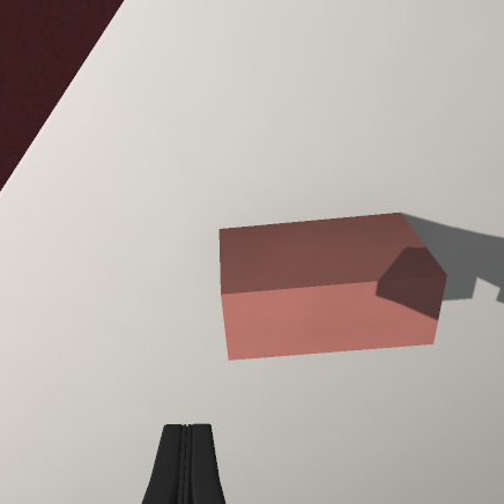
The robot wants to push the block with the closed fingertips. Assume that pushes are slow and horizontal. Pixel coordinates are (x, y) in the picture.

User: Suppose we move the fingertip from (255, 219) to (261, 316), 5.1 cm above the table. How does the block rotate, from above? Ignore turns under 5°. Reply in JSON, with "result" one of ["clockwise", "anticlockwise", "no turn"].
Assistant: {"result": "anticlockwise"}
